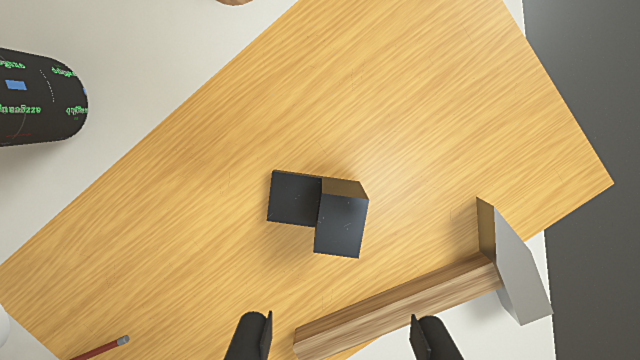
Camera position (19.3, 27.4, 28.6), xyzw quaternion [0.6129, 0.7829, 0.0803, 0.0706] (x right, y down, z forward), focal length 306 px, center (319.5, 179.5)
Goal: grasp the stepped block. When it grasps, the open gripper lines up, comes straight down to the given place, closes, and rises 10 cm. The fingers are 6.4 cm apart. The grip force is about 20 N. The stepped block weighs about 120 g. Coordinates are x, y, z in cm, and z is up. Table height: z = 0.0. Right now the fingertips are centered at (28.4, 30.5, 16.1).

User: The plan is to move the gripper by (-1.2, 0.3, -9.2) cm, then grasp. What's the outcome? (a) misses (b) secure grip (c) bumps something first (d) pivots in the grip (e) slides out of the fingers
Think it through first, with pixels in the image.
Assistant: Open fingertips: (299, 229) and (384, 230)
Their height above the table: 7.0 cm
Way in: clear.
Between the pads: nothing. They close 0.6 cm short of it.
Answer: a

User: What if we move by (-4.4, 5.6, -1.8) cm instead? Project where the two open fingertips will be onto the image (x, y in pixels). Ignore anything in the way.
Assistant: (406, 249) and (535, 252)

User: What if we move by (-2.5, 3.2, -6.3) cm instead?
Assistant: (343, 237) and (441, 239)
